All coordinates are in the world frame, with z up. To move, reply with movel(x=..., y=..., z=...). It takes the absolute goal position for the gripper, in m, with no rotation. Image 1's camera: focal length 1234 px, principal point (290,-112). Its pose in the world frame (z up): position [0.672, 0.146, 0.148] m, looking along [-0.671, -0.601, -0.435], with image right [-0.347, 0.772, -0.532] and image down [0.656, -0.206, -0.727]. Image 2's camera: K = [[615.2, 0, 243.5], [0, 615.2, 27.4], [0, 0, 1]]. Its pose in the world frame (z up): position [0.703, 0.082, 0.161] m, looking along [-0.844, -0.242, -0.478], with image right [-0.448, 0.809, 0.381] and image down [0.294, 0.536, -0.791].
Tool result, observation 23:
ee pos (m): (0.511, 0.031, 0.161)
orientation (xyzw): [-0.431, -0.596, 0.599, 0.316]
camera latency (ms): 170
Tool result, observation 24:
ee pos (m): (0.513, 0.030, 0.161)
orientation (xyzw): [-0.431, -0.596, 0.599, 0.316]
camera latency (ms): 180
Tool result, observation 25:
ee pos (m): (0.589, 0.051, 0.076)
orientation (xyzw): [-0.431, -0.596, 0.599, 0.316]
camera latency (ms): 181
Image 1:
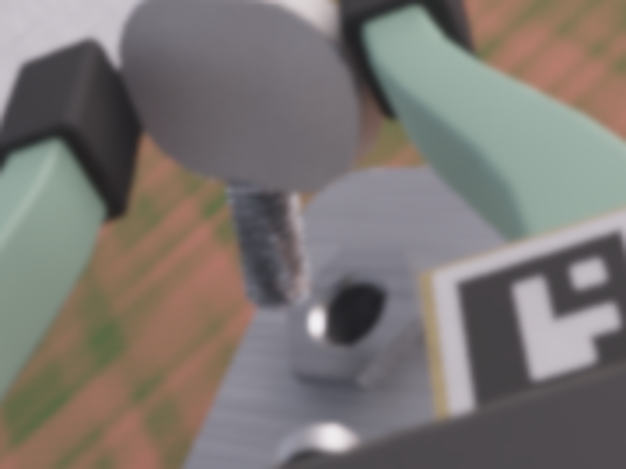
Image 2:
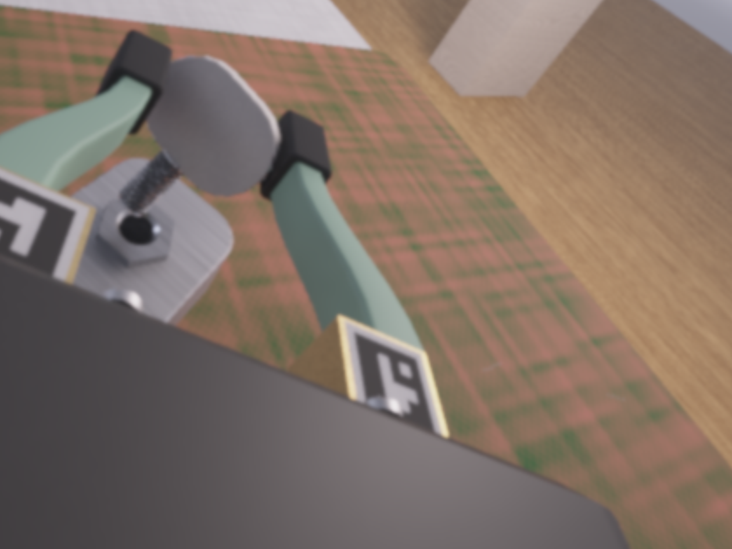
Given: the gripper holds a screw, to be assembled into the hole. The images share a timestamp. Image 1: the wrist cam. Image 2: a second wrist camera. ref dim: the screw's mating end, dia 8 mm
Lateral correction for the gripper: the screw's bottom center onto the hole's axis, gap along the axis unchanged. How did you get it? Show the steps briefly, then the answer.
Now at (0.589, 0.051, 0.076)
Move by (-0.004, 0.003, 0.000)
x: 0.589 - 0.004 = 0.585
y: 0.051 + 0.003 = 0.054
z: 0.076 + 0.000 = 0.076
=> movel(x=0.585, y=0.054, z=0.076)
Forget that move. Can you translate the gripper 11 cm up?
movel(x=0.589, y=0.051, z=0.186)
